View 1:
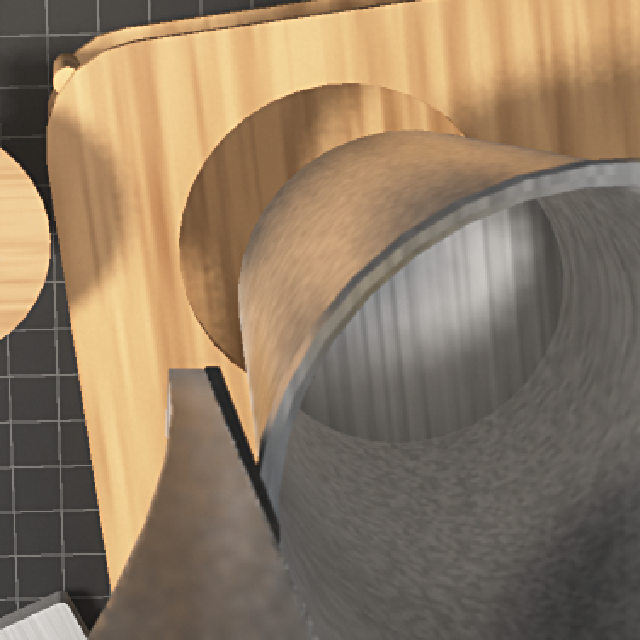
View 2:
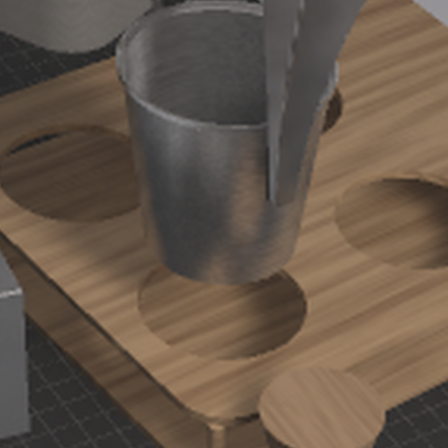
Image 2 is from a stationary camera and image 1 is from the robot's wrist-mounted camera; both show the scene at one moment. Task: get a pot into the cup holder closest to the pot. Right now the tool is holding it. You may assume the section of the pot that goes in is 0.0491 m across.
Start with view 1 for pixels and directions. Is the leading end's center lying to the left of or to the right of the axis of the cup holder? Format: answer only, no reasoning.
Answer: right
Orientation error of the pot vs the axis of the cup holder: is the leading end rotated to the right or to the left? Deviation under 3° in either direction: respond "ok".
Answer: ok
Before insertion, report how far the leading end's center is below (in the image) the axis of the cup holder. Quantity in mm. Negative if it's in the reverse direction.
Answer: 0
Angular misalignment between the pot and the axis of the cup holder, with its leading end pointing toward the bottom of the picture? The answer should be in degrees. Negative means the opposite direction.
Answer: 0
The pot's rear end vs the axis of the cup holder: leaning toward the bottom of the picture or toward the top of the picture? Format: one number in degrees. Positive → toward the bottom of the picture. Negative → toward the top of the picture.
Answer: 0
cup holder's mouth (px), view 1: (341, 245)
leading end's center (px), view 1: (402, 291)
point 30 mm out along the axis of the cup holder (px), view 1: (391, 300)
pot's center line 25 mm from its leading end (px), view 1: (460, 351)
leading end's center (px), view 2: (221, 235)
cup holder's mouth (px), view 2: (222, 303)
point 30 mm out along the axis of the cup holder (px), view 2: (225, 232)
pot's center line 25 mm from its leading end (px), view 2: (223, 173)
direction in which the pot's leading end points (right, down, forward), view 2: [-0.14, 0.67, 0.72]
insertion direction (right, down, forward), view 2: [-0.14, 0.67, 0.72]
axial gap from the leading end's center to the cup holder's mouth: 27 mm
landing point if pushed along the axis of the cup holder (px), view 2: (218, 298)
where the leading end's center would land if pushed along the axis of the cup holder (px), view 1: (356, 243)
